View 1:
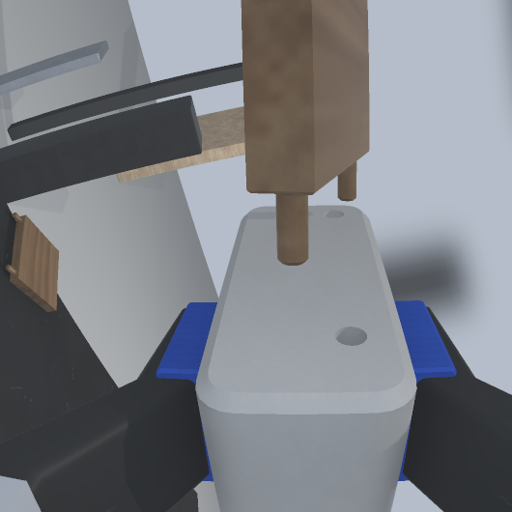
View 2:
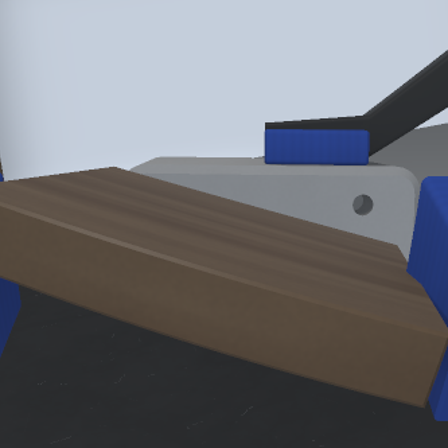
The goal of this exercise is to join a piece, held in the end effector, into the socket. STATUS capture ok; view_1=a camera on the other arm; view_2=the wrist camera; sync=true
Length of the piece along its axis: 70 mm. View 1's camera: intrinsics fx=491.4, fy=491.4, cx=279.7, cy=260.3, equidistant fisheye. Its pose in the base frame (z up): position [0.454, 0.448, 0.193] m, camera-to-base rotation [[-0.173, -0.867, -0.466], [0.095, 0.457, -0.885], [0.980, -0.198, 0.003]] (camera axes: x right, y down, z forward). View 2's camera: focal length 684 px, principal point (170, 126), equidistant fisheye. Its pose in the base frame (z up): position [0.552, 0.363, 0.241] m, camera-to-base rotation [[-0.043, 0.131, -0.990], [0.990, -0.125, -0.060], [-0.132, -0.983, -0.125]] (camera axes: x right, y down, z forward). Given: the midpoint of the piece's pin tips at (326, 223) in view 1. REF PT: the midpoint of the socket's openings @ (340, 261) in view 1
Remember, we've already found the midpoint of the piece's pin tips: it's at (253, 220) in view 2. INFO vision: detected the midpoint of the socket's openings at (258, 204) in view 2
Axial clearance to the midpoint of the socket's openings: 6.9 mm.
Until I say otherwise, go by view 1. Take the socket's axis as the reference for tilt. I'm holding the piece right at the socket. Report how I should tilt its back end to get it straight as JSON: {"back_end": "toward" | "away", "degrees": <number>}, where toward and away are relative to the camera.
{"back_end": "toward", "degrees": 10}
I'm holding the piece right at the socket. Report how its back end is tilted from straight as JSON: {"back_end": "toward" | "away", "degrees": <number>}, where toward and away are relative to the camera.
{"back_end": "away", "degrees": 10}
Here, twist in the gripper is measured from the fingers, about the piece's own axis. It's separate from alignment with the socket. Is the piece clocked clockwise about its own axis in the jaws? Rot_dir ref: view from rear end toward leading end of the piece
yes
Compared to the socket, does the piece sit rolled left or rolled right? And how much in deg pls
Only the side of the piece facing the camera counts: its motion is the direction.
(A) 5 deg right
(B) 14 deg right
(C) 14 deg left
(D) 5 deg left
C
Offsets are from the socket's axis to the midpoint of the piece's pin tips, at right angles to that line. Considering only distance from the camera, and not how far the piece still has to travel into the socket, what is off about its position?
It is too far from the camera
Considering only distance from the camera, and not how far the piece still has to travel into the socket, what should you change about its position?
Move it closer to the camera
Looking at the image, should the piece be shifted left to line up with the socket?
No
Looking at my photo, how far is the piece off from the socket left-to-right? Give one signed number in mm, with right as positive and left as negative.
-3 mm
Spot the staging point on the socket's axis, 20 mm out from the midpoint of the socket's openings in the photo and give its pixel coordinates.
(342, 154)
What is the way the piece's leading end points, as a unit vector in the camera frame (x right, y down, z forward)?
[0.02, 0.95, 0.31]
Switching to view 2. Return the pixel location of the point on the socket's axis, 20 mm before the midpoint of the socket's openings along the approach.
(265, 215)
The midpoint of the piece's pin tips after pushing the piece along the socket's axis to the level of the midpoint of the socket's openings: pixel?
(251, 216)
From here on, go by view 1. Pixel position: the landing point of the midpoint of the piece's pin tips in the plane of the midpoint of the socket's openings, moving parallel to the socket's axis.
(326, 257)
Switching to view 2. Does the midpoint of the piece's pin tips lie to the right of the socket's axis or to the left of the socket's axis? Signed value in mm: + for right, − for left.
-1
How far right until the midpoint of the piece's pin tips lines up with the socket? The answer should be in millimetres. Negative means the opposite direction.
1
